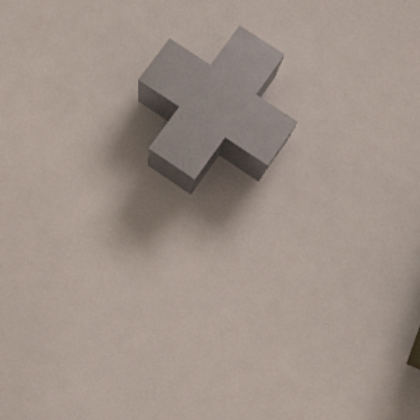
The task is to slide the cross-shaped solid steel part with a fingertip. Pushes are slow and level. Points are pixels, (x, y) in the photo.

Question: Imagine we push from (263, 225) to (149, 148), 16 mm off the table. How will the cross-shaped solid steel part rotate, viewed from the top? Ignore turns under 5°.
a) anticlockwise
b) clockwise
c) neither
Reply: b
